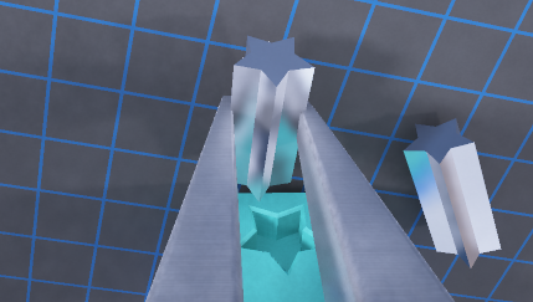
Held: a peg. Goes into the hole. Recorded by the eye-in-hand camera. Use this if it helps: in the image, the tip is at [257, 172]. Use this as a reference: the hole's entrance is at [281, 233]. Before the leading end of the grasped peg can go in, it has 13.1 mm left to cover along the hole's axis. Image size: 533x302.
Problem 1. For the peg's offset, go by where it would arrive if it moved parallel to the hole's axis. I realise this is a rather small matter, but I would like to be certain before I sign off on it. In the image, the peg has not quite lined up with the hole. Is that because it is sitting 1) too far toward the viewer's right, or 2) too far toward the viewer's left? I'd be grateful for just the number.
2
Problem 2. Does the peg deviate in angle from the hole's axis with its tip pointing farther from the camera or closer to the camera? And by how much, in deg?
13° farther
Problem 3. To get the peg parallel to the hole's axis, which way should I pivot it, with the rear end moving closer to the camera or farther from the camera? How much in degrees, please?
13° farther
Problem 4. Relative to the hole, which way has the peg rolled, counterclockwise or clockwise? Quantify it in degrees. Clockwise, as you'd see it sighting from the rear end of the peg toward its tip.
2° clockwise
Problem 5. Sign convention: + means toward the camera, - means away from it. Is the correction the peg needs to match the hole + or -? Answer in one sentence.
The correction is +.
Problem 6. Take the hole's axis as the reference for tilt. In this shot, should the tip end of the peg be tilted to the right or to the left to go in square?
It should be tilted to the right.
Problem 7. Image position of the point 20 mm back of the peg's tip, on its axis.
[263, 130]
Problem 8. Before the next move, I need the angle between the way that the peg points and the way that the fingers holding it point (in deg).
78
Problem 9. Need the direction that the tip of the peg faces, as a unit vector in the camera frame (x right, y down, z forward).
[-0.04, 0.77, 0.64]
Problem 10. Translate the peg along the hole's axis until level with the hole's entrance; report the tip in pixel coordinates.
[255, 204]
